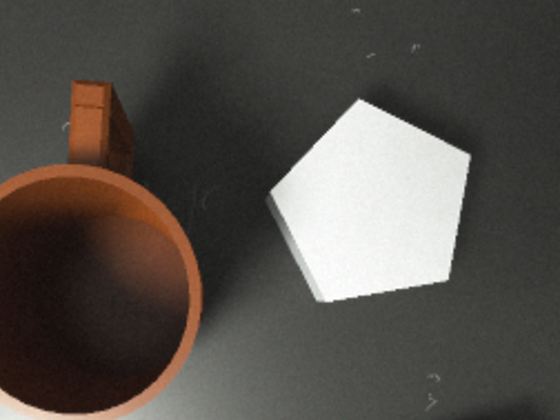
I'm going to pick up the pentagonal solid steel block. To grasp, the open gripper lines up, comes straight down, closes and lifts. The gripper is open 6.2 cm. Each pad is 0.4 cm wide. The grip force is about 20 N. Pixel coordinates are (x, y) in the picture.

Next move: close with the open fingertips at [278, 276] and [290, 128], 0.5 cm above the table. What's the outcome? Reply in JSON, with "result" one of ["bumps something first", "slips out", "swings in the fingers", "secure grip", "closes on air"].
{"result": "slips out"}
